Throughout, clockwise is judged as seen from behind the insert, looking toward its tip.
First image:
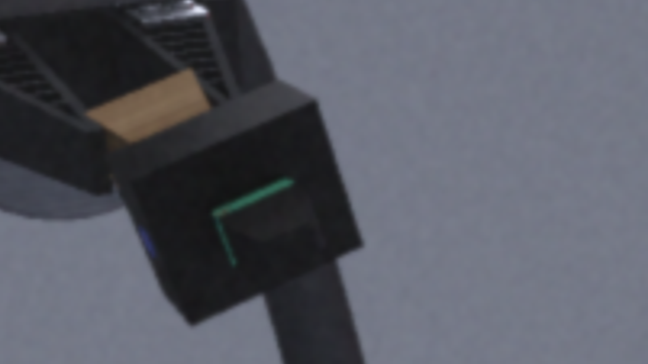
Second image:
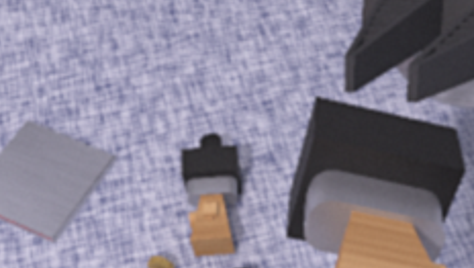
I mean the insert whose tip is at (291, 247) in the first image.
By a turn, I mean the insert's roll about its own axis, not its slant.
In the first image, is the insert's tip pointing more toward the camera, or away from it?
Toward

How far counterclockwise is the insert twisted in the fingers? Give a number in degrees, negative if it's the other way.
-15
